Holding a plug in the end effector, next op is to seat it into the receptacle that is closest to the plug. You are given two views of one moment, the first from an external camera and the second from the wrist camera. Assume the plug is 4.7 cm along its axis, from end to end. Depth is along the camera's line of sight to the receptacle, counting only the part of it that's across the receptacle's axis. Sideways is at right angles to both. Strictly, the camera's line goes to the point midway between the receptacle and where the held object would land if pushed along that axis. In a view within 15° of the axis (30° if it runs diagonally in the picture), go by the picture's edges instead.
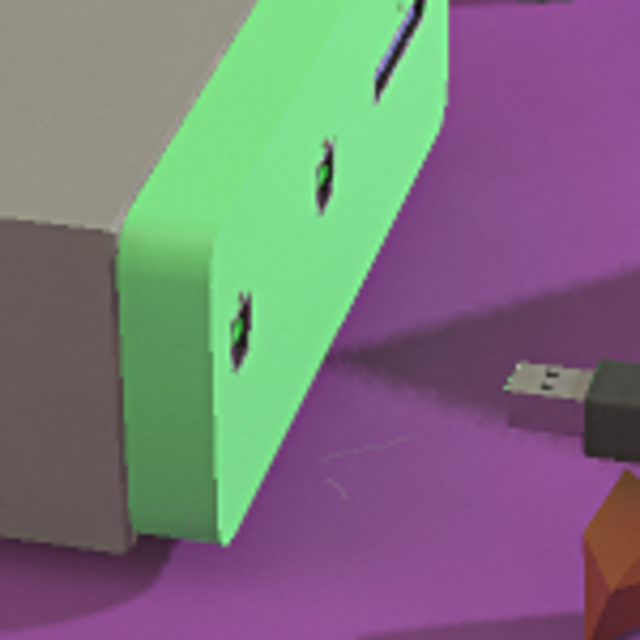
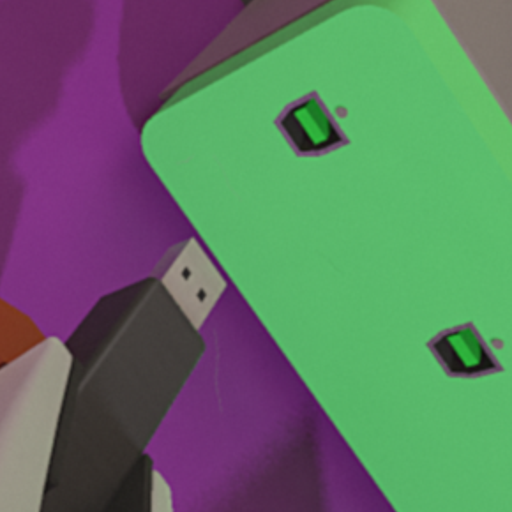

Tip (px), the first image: [510, 396]
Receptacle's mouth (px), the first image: [240, 335]
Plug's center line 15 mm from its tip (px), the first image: [611, 409]
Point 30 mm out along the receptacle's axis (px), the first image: [436, 360]
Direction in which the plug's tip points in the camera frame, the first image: [-0.95, -0.14, 0.29]
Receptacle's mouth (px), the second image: [308, 128]
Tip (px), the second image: [190, 268]
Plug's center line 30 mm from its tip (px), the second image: [85, 418]
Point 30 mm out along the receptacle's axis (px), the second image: [246, 221]
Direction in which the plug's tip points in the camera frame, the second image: [0.43, -0.42, 0.80]
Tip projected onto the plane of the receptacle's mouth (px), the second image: [286, 130]
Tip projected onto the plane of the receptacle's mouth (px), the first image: [239, 361]

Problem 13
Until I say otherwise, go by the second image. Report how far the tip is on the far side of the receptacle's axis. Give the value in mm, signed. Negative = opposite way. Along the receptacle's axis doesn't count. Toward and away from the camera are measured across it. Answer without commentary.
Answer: 3.0

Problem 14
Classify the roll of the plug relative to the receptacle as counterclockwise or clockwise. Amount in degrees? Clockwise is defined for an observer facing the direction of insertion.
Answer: 0°
